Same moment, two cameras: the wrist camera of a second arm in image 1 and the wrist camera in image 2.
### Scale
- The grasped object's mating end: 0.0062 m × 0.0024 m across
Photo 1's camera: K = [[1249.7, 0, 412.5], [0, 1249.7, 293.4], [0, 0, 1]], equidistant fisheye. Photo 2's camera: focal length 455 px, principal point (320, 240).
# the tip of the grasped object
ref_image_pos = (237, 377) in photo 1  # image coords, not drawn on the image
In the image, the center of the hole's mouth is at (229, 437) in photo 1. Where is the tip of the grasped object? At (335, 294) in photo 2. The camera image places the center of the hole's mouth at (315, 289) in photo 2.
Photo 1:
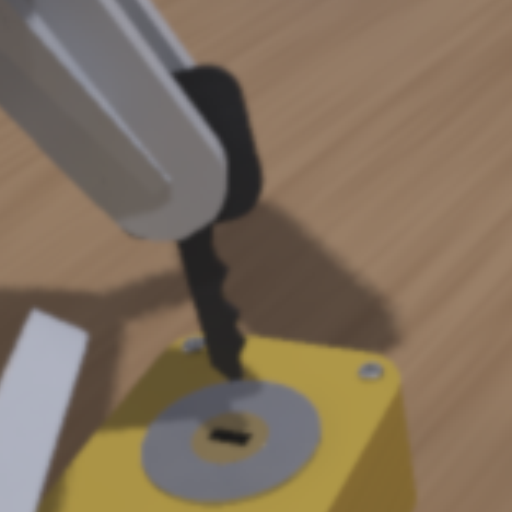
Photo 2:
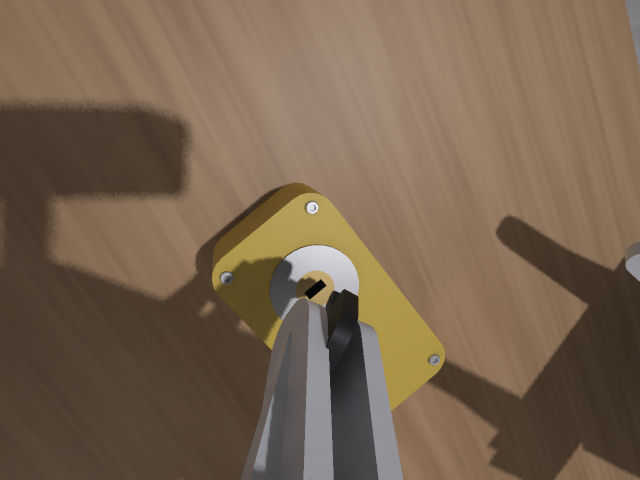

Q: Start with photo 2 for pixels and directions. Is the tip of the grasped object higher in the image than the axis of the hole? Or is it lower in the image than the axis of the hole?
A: Higher
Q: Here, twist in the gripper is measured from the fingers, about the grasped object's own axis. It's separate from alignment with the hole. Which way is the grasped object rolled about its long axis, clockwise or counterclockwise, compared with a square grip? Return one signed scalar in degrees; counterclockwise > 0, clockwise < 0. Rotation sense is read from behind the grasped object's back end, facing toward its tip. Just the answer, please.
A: +1
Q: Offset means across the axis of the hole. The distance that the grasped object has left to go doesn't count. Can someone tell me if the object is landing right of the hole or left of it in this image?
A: It's landing right of it.
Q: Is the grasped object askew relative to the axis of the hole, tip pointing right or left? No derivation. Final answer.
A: Right
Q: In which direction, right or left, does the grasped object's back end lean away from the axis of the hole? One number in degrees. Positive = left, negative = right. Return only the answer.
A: +17
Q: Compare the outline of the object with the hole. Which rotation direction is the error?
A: Counterclockwise
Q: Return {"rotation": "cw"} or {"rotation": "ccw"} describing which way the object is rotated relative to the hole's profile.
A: {"rotation": "ccw"}
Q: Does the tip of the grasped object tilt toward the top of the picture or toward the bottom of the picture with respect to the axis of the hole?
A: Down
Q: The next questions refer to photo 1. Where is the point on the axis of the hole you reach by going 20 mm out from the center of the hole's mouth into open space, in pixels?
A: (203, 332)
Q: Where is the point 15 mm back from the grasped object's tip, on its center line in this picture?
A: (211, 281)
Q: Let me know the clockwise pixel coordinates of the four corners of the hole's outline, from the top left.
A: (214, 427), (253, 434), (245, 447), (206, 439)
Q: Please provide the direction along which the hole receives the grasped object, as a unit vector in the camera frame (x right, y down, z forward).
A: [0.11, 0.82, 0.56]
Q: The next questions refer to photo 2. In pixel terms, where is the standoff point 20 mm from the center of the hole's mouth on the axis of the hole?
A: (330, 314)
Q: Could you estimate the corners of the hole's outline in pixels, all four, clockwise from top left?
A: (303, 292), (320, 278), (326, 285), (309, 299)
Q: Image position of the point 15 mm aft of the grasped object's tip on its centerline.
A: (332, 313)
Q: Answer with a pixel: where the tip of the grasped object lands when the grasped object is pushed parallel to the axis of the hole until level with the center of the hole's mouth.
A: (325, 280)
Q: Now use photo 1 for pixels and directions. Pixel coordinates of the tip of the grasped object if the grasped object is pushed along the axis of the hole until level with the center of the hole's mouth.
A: (253, 441)
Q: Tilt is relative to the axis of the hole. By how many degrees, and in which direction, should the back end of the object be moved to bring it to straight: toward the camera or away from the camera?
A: 17°, toward the camera
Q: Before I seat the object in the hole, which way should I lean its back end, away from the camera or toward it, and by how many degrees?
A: Toward the camera, by 17 degrees.
